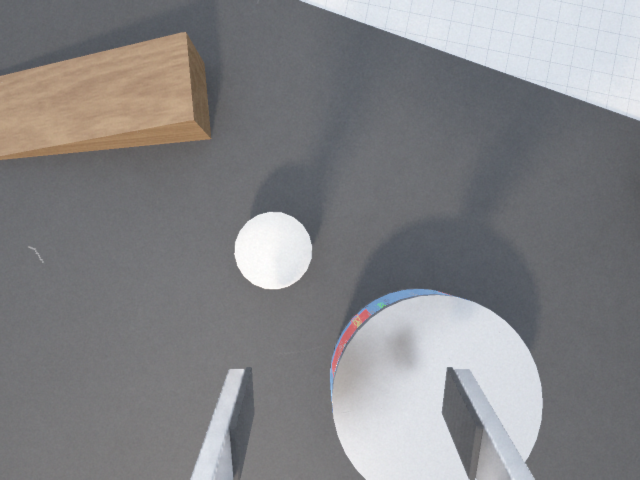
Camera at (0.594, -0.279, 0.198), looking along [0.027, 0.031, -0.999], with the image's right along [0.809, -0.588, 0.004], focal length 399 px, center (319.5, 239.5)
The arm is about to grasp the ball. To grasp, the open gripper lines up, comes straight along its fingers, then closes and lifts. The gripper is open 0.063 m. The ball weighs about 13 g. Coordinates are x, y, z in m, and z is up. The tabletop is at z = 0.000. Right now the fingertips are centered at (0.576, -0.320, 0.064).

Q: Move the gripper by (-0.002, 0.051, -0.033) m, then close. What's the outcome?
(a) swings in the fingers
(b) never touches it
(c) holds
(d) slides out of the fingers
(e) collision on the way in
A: d
